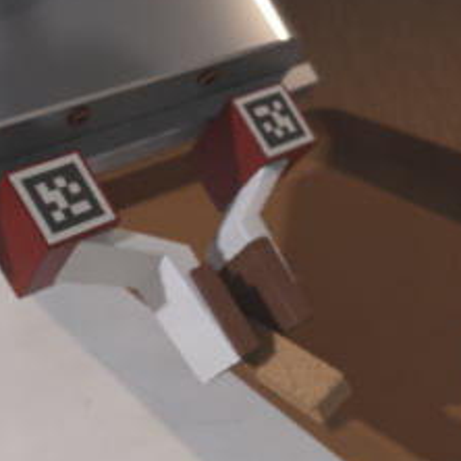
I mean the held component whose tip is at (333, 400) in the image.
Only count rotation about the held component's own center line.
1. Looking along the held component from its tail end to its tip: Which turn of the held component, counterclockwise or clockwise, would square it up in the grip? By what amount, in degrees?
25 deg counterclockwise
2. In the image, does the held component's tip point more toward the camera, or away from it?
toward
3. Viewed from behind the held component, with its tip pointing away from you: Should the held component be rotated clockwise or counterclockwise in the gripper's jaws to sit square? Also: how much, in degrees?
25 deg counterclockwise
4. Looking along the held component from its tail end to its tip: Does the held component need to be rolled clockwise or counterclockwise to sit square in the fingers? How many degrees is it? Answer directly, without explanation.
25 deg counterclockwise
